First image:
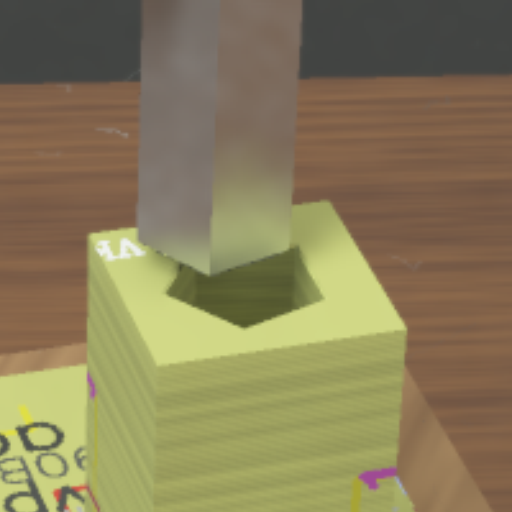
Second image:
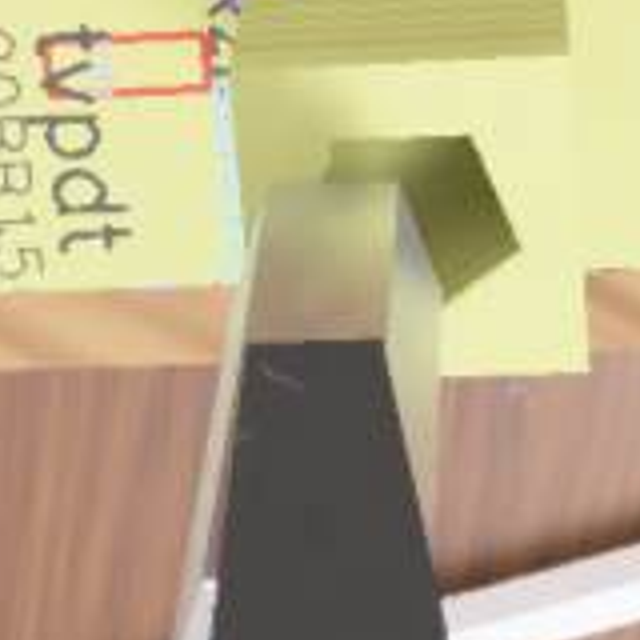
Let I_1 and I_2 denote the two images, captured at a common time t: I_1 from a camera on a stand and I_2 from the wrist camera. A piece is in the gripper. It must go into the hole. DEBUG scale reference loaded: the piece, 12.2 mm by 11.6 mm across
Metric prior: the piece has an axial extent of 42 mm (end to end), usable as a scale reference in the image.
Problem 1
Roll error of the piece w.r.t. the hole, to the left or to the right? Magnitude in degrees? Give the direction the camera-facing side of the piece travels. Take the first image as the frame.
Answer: left, 2 degrees
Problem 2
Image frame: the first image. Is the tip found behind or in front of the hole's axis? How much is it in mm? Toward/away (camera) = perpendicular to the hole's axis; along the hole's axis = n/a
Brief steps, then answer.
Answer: The first image: tip at [214, 240], hole at [245, 280]
The second image: tip at [337, 256], hole at [409, 223]
Let g be the gap along the axis, d the offset away from the first image's camera, and s the offset to the right in the first image
s ≈ -2.6 mm
In the first image it looks 3.1 mm out along the axis: 0.84 g + 0.54 d = 3.1
In the second image it looks -4.1 mm across the axis (right is positive): -0.98 d + 0.19 s = -4.1
Solving: g = 1.3 mm, d = 3.7 mm
=> behind, 3.7 mm
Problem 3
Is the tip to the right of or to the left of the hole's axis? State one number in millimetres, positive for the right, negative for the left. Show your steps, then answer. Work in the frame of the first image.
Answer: Tip at [214, 240], hole at [245, 280]
Gap along the axis ≈ 1.3 mm
Pushed straight in, it lands at [213, 255]
Its miss has a component of 32.8 px to the left
Scale that way ≈ 12.45 px/mm
Offset = 32.8 / 12.45 = 2.6 mm
=> -2.6
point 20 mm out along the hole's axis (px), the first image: [255, 57]
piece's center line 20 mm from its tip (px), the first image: [222, 17]
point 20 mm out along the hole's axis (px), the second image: [399, 395]
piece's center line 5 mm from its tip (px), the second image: [333, 297]
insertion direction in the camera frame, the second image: [0.13, -0.32, 0.94]
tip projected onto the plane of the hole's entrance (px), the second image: [338, 246]
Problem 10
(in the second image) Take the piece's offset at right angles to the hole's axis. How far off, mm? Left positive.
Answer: 4.0 mm
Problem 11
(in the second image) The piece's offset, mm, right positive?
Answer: -4.0 mm
